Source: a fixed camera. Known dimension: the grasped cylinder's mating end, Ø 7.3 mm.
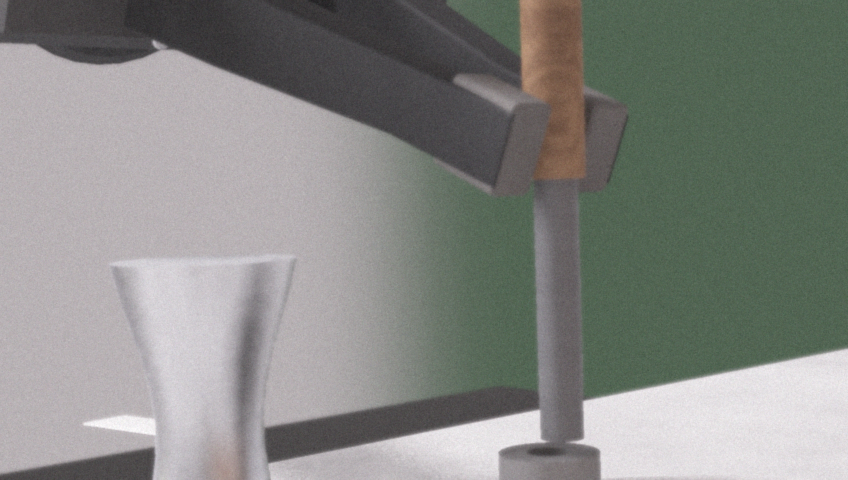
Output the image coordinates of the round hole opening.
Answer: (549, 451)

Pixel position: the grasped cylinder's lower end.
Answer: (562, 438)

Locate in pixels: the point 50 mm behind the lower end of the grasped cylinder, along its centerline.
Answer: (554, 135)

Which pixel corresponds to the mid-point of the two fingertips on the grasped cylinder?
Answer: (562, 150)

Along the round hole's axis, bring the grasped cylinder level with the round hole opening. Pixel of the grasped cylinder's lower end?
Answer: (562, 453)

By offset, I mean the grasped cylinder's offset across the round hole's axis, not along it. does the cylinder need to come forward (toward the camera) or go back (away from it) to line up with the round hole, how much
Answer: back, 1.9 mm
